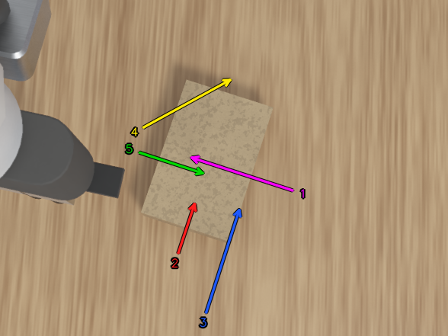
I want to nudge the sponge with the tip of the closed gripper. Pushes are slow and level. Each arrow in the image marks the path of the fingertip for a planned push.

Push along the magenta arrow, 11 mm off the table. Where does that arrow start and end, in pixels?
From (292, 190) to (191, 157)

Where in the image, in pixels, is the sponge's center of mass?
(207, 162)

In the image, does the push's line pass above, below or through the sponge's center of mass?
Through it

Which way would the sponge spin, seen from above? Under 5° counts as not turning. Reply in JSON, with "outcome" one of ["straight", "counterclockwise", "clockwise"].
{"outcome": "straight"}
